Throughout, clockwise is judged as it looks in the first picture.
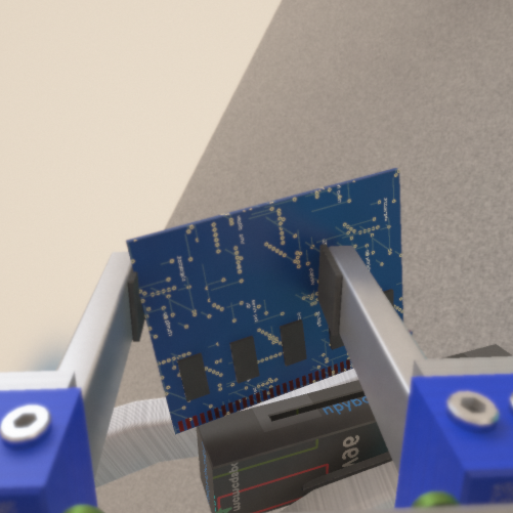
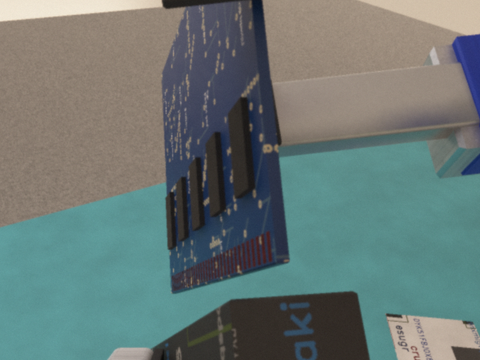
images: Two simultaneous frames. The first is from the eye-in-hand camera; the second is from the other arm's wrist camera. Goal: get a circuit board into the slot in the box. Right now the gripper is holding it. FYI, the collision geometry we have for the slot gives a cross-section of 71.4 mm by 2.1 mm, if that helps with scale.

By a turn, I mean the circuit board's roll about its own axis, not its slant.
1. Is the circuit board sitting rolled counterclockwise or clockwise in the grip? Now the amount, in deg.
Counterclockwise, 17°
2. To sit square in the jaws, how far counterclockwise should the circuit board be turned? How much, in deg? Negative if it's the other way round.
-17
